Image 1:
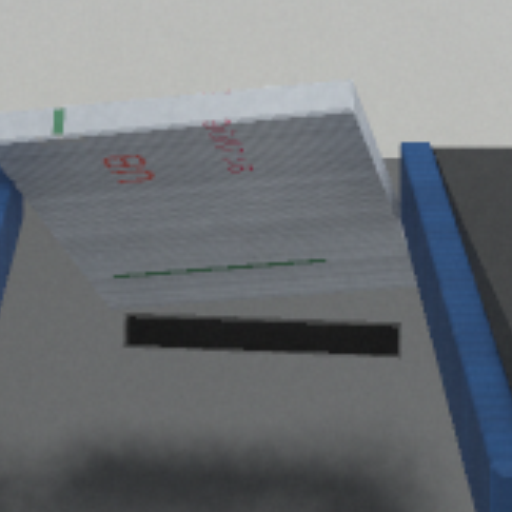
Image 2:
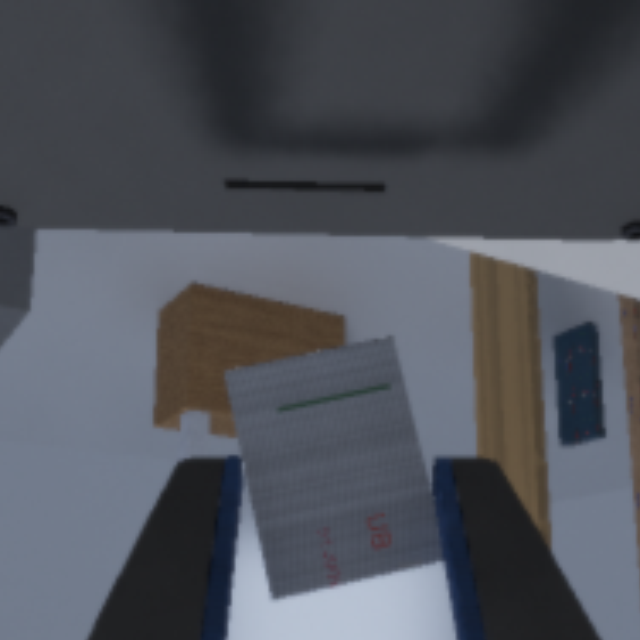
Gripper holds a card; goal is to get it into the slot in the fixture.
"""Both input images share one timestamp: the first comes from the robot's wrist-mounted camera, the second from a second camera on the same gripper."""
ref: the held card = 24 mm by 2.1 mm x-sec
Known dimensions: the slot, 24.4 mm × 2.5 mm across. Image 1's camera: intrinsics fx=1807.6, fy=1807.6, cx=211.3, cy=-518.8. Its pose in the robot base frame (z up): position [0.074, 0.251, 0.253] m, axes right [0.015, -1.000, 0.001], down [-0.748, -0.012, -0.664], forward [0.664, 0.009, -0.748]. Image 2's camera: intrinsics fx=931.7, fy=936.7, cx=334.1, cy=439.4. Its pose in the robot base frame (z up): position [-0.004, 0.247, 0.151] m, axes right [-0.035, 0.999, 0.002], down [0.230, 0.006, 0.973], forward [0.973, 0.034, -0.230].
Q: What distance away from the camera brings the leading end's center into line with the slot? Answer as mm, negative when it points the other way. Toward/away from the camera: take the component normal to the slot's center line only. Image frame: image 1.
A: 4.7

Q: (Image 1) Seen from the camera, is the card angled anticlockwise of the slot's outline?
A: Yes

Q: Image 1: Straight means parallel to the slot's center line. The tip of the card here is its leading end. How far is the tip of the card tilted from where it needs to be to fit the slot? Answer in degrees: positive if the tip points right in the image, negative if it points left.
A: +13°

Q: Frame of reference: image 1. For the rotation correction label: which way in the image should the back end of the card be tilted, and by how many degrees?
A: Right, 13°

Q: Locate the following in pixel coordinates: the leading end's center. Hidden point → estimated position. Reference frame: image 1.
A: (264, 284)

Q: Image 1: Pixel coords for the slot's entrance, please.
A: (262, 335)

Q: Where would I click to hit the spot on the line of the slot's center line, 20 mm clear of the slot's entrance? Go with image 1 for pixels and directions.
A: (267, 258)

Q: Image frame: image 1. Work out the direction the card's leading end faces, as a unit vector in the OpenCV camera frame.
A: [0.22, 0.66, 0.72]

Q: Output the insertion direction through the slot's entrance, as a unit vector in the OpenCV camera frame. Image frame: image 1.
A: [0.00, 0.66, 0.75]

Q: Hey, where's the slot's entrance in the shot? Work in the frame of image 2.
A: (306, 186)

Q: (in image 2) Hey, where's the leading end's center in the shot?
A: (308, 355)

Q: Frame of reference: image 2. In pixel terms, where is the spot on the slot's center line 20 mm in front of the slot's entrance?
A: (305, 311)

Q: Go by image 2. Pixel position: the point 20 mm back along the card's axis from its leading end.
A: (340, 493)

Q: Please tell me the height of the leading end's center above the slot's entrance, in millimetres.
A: 28.2

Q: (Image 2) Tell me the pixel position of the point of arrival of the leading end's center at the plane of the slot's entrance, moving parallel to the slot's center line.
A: (309, 171)

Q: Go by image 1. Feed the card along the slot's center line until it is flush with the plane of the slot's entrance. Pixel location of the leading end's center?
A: (257, 391)
